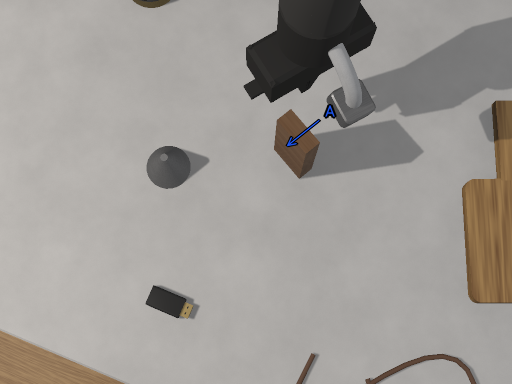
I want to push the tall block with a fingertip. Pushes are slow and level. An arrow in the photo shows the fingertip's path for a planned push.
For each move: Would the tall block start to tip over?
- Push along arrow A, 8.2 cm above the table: Yes
